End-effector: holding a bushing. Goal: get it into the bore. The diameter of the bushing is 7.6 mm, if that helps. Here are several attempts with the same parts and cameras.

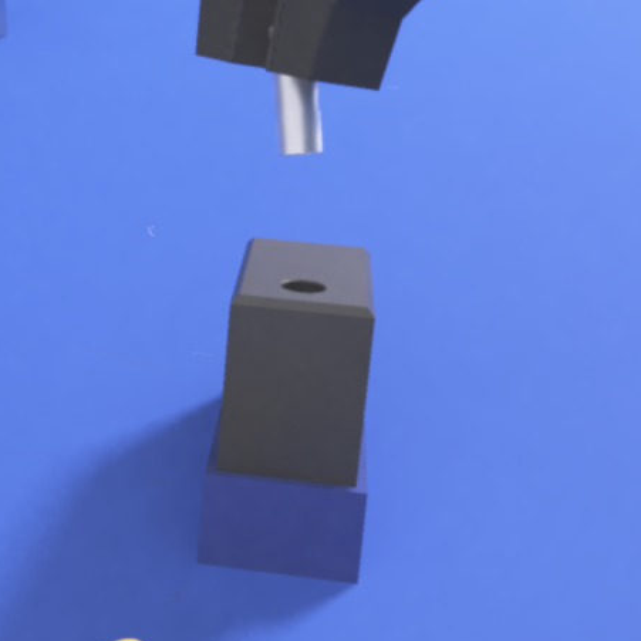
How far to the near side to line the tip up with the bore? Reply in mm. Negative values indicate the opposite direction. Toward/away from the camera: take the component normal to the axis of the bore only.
-2.9
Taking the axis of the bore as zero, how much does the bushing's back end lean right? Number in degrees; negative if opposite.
-9

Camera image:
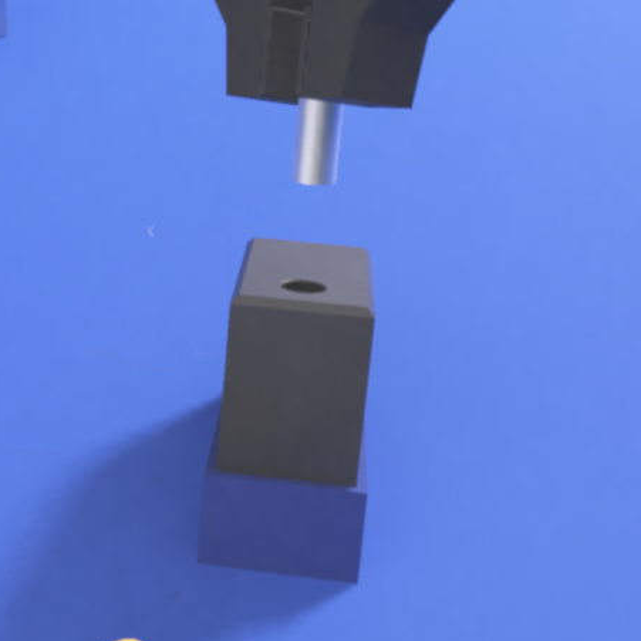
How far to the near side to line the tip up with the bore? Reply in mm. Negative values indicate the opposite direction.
0.1
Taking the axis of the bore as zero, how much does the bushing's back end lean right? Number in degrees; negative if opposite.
0

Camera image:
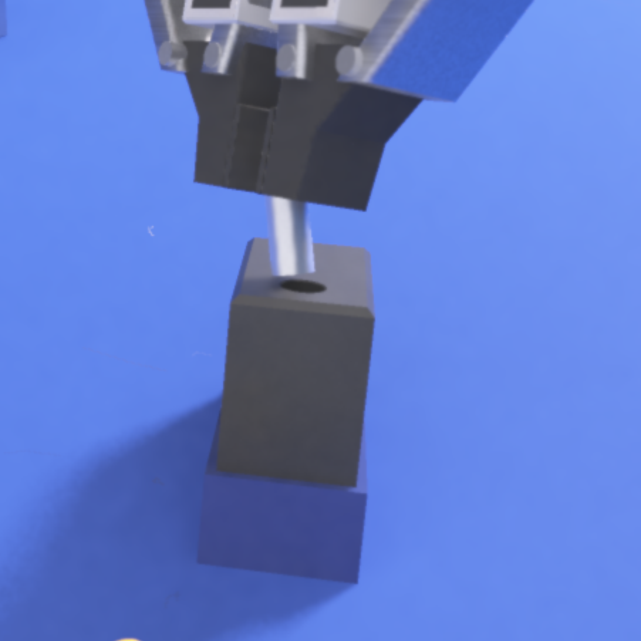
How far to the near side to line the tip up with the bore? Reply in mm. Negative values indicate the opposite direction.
1.9
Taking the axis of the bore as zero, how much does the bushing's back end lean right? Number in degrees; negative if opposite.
-10

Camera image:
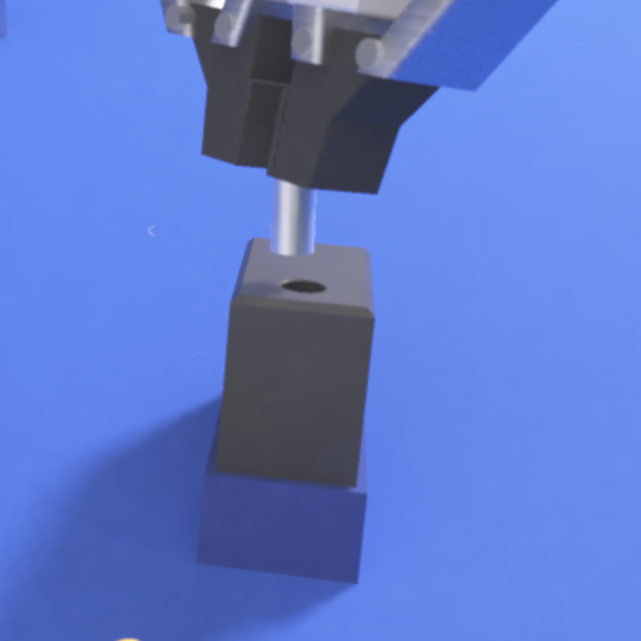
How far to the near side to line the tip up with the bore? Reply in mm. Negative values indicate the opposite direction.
0.6
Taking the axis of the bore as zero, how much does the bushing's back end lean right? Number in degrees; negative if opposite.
-3

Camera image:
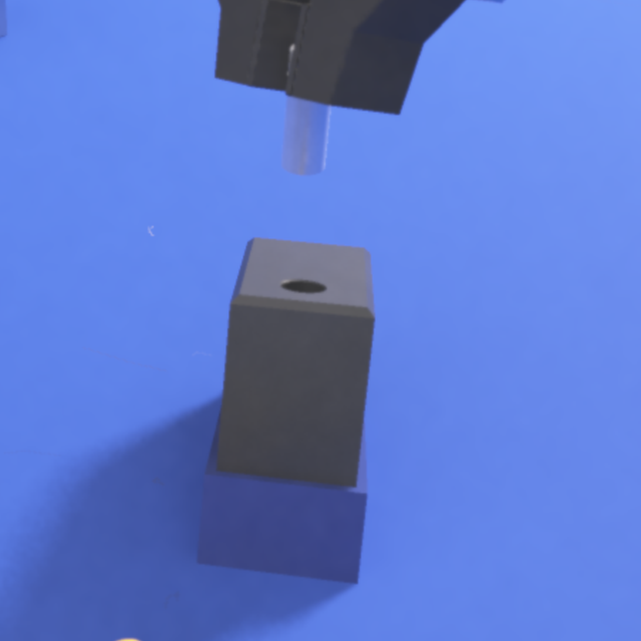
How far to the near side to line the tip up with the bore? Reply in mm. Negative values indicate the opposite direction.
2.9
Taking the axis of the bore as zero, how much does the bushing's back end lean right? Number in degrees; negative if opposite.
0

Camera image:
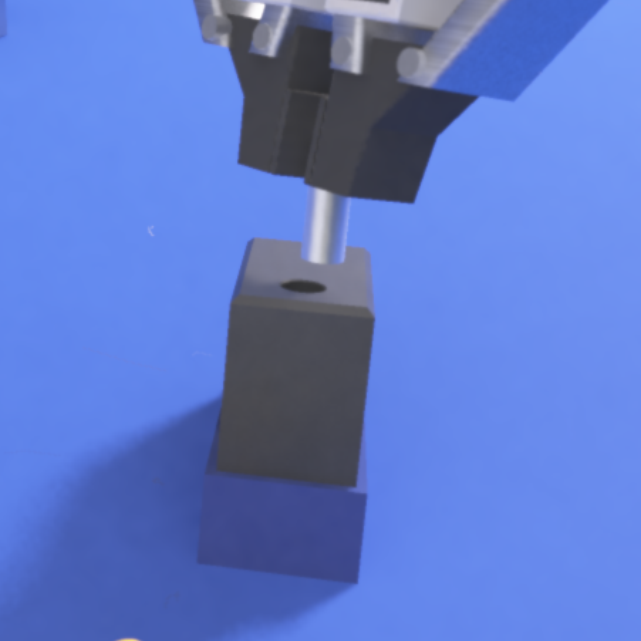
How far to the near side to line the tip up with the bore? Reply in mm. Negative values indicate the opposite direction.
3.2
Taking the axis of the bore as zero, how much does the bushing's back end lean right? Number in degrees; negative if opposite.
0

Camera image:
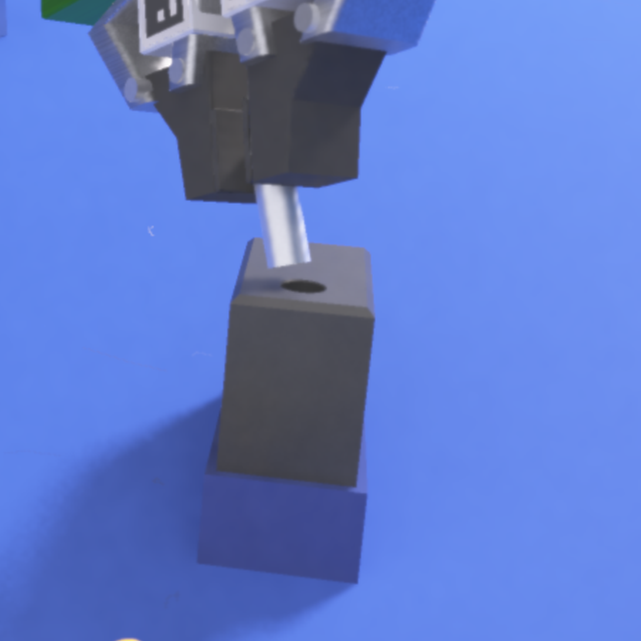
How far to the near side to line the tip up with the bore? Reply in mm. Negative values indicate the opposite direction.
1.6
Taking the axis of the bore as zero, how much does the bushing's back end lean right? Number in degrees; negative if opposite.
-15

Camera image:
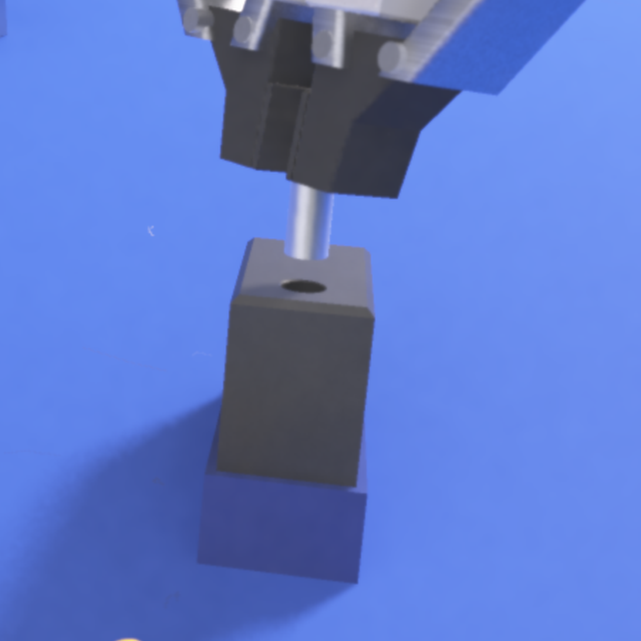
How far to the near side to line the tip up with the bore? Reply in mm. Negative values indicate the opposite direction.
0.0
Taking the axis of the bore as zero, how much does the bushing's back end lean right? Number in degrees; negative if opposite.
0
